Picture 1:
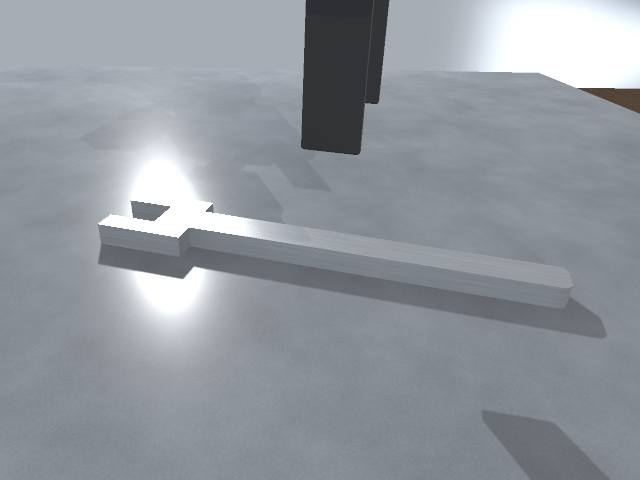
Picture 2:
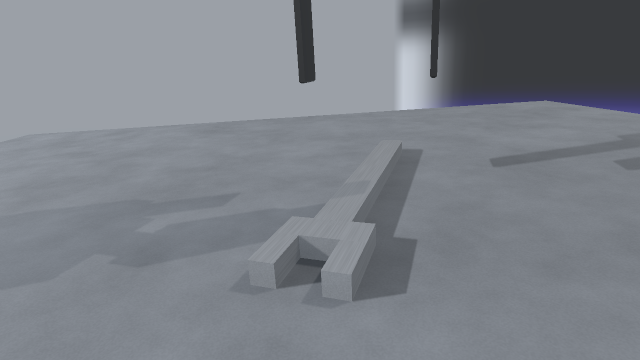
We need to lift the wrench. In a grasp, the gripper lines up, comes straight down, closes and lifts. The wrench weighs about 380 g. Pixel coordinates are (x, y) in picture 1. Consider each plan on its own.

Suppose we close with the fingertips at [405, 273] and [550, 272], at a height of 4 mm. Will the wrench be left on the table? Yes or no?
Yes

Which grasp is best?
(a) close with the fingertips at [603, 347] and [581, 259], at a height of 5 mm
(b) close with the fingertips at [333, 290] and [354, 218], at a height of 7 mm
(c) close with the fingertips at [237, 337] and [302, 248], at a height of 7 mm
(b)

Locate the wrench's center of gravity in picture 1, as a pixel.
[307, 246]

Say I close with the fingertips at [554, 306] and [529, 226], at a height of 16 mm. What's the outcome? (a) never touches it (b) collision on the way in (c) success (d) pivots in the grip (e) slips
a

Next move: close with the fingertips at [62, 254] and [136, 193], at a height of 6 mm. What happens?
It swings in the fingers, since they grip too far from its center of mass.

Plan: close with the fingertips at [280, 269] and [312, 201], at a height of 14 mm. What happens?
The fingers miss it, and close on air.
